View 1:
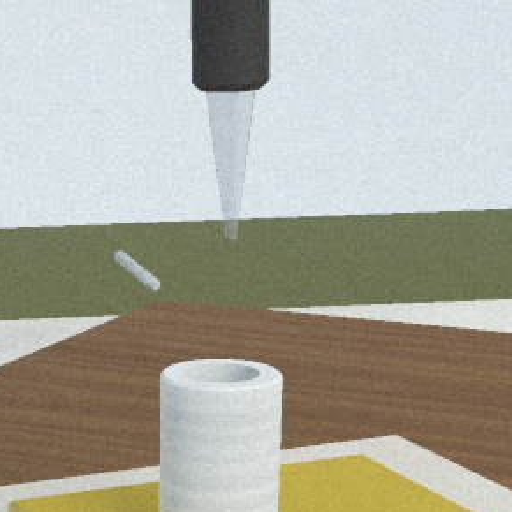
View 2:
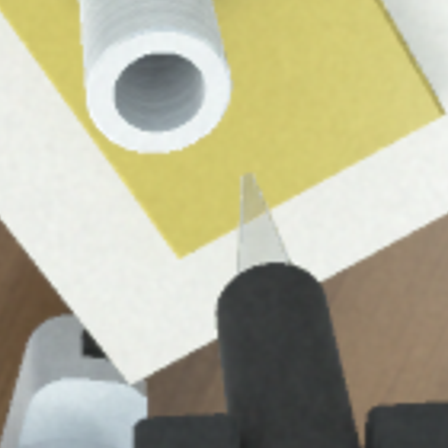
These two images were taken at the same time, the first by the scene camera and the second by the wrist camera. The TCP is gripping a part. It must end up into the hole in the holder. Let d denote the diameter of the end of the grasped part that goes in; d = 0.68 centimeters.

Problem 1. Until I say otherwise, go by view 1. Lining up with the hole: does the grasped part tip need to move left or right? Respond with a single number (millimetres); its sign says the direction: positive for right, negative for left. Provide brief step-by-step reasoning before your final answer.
Leading end at (231, 239), hole at (221, 372)
Gap along the axis ≈ 17.3 mm
Pushed straight in, it lands at (228, 359)
Its miss has a component of 7.2 px right
Scale that way ≈ 7.11 px/mm
Offset = 7.2 / 7.11 = 1.0 mm
Final answer: -1.0
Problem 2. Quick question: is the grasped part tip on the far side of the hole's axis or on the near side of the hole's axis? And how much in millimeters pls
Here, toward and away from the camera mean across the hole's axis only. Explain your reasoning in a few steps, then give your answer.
View 1: leading end at (231, 239), hole at (221, 372)
View 2: leading end at (248, 178), hole at (159, 92)
Let g be the gap along the axis, d the offset away from view 1's camera, and s the offset to the right in view 1
s ≈ 1.0 mm
In view 1 it looks 18.7 mm out along the axis: 0.97 g + 0.25 d = 18.7
In view 2 it looks 7.8 mm across the axis (right is positive): 1.0 d - 0.09 s = 7.8
Solving: g = 17.2 mm, d = 7.9 mm
Final answer: 7.9 mm to the far side
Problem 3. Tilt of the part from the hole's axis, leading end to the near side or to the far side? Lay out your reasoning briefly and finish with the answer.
If it were straight, the part would be seen about 81° from end-on
It's seen about 78° from end-on
Its rear end leans 81 - 78 = 3° to the near side, so its leading end points to the far side
Final answer: far side
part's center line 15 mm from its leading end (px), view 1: (230, 131)
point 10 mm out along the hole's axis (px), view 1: (222, 302)
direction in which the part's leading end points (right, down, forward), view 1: [0.05, 0.94, 0.34]
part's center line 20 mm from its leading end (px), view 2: (269, 297)
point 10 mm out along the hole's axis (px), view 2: (167, 140)
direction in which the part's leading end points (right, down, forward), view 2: [-0.14, -0.35, 0.93]
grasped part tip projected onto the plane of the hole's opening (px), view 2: (228, 93)
